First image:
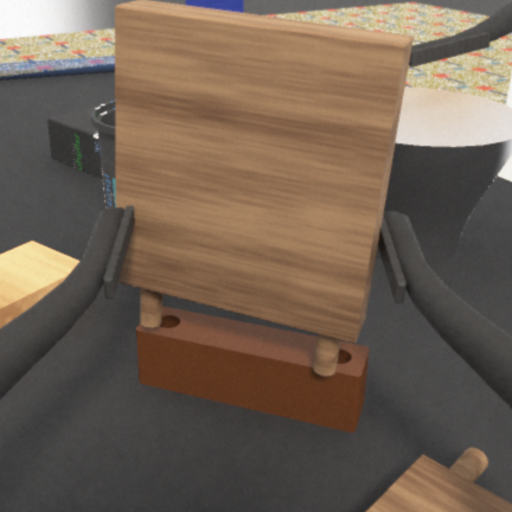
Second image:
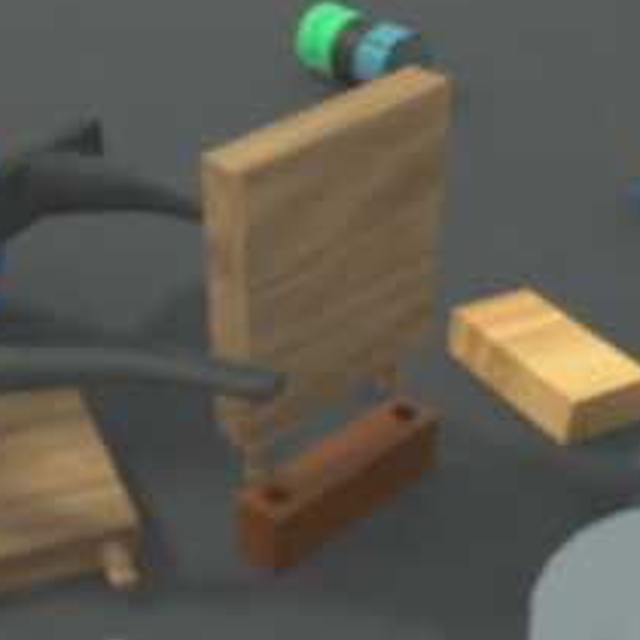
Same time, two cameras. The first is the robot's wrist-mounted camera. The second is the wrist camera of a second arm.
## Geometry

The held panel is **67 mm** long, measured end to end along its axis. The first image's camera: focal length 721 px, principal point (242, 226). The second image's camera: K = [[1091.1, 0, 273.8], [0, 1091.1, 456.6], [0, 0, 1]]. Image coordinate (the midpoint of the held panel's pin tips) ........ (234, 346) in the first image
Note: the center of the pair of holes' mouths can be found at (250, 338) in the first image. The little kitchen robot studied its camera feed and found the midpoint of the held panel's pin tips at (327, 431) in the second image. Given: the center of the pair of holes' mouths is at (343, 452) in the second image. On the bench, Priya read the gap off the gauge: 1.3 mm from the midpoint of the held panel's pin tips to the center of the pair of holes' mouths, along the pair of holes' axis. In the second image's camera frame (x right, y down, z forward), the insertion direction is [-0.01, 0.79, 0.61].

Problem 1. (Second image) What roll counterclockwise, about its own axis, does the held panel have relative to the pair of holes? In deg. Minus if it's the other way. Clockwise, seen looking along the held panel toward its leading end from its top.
-1

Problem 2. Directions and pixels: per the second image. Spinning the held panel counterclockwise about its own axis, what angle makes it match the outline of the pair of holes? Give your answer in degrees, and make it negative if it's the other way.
+1

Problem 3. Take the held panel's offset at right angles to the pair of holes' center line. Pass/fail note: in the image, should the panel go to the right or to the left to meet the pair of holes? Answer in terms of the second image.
To the right

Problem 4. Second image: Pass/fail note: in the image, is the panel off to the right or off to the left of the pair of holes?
Off to the left

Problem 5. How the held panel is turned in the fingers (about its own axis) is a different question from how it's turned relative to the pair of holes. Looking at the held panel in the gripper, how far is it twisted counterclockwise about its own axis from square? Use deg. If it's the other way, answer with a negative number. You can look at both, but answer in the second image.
-20

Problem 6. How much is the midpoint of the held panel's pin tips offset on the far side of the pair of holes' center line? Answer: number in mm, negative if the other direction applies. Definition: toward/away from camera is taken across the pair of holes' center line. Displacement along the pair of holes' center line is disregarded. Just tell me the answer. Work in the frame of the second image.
+5

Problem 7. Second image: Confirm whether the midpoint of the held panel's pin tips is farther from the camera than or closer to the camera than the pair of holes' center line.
farther

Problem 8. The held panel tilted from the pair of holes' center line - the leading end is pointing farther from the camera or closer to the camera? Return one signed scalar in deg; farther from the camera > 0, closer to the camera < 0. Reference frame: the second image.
+3

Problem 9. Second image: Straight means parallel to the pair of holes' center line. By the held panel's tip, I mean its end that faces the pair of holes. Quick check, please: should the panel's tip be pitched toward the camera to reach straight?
Yes

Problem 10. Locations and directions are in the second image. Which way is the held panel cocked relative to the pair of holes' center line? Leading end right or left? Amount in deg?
1° right
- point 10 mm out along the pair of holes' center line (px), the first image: (251, 298)
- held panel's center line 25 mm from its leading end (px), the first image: (242, 240)
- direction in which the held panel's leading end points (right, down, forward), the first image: [-0.07, 0.90, 0.43]
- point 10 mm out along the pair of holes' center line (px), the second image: (346, 411)
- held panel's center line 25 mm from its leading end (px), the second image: (329, 328)
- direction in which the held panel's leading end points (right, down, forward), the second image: [0.02, 0.76, 0.65]
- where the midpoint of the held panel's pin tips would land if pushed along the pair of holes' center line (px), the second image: (326, 436)
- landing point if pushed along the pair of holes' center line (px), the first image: (234, 351)
